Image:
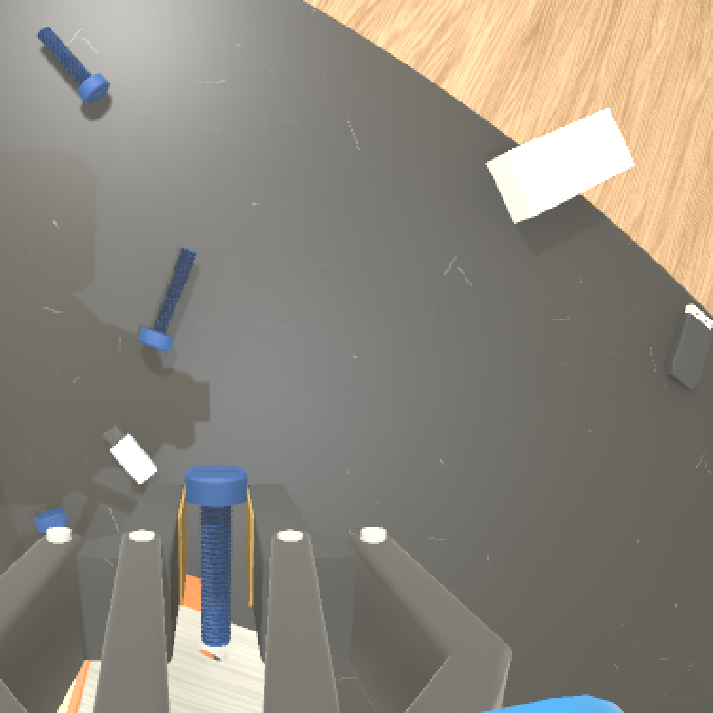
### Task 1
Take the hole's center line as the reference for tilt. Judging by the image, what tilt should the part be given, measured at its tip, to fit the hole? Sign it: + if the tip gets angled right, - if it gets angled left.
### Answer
-23°

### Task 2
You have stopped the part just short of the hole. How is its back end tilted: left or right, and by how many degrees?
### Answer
Left, 23°

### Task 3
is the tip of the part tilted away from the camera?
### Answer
yes

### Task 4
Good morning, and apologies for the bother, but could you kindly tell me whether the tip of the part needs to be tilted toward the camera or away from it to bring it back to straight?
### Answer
Toward
